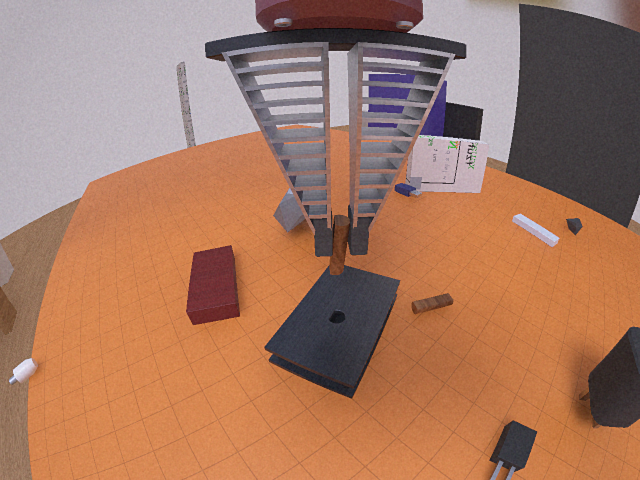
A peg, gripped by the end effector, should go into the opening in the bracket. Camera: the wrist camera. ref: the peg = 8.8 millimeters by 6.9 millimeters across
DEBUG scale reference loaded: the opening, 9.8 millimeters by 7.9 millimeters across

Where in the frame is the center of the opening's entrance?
(336, 316)
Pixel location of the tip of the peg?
(334, 268)
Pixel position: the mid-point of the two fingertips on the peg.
(340, 247)
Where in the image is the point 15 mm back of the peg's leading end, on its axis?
(337, 245)
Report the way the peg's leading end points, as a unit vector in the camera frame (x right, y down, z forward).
[-0.05, 0.79, 0.61]
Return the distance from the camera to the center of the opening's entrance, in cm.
15.2 cm
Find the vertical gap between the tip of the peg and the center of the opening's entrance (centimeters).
3.23
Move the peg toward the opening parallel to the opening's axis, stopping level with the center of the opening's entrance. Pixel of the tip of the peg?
(334, 312)
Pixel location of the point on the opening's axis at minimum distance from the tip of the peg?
(337, 272)
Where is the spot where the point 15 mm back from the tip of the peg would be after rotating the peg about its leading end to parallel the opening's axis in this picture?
(334, 243)
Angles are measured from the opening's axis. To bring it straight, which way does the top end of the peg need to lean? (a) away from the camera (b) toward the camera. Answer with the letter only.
a
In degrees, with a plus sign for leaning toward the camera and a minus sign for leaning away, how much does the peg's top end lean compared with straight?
+5°
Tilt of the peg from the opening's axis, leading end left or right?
Left
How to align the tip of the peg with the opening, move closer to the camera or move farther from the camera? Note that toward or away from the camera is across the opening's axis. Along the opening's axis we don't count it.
Closer
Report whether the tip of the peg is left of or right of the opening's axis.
Left
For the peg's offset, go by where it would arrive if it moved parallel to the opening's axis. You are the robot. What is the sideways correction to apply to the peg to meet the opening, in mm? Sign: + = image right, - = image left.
+1.3 mm
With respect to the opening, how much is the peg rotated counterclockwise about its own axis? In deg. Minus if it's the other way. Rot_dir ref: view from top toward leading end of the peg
29
